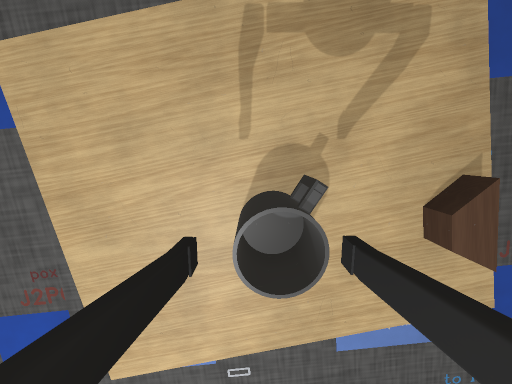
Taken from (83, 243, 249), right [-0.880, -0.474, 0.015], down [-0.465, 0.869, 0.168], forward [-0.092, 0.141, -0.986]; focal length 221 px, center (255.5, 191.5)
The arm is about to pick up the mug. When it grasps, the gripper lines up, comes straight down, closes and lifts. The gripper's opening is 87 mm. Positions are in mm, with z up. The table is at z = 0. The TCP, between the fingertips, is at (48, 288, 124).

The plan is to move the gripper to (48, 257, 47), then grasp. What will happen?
It's held firmly, and lifts cleanly.
